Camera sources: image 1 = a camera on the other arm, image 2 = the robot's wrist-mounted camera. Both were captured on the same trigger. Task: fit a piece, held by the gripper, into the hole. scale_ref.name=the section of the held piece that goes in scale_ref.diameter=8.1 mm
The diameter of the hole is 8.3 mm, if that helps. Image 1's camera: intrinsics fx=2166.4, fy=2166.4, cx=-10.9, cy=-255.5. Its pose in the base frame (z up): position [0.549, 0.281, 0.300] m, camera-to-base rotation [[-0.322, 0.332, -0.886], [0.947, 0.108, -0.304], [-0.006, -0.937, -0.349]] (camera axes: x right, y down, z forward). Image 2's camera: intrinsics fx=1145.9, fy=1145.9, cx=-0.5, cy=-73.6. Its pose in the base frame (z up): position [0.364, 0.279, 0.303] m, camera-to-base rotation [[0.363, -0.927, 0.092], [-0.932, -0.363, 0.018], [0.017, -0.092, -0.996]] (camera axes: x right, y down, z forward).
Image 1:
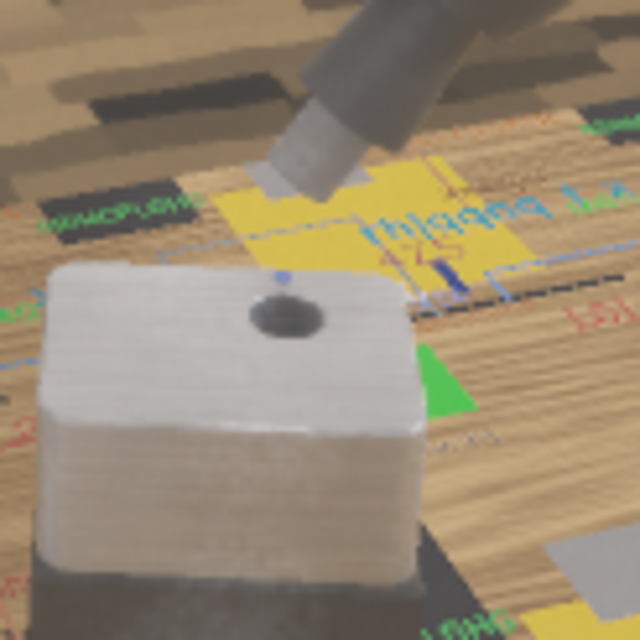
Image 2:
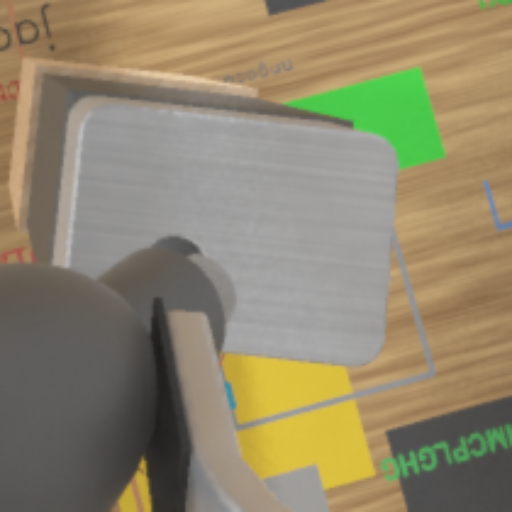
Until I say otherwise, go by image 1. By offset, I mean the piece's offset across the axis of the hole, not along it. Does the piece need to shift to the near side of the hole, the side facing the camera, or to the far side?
far

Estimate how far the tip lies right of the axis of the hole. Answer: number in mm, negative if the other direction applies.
+0.4

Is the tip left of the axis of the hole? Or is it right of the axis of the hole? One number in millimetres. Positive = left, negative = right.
-0.4

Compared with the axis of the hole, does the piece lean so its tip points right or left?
Left

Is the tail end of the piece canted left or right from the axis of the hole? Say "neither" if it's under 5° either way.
Right

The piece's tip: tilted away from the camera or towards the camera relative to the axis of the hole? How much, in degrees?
12° towards

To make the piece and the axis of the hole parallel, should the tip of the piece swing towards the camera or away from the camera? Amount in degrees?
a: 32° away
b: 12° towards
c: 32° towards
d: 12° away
d

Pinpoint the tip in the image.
(297,178)

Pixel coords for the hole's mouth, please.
(286,315)

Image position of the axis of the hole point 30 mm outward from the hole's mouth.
(298,78)

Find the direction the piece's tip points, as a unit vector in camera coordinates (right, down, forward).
[-0.58, 0.79, 0.20]

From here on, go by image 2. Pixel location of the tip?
(202,291)

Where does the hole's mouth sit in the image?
(175,270)

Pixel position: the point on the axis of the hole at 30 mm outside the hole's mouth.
(226,332)

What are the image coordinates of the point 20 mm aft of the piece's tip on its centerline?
(113,343)

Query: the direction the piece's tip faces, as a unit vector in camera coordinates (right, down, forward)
[0.57, 0.01, 0.82]

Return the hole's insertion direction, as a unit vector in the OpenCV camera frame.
[-0.02, 0.09, 1.00]

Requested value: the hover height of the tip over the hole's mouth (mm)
18.6

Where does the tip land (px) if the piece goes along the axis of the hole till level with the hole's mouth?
(174,258)

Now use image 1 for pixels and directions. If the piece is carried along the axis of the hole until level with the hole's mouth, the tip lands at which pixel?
(289,323)
